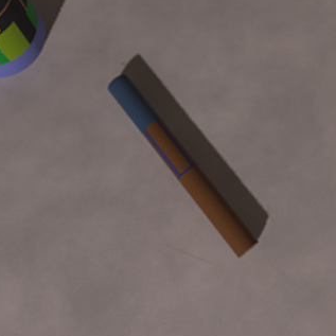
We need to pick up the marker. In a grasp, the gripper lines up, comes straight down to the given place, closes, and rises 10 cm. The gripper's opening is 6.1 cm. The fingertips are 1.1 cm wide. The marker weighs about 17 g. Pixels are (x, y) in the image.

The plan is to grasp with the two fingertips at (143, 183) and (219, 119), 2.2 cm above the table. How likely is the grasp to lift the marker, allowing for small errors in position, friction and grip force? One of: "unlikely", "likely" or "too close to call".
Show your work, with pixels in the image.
Way in: clear.
Between the pads: nothing. They close 0.6 cm short of it.
Answer: unlikely
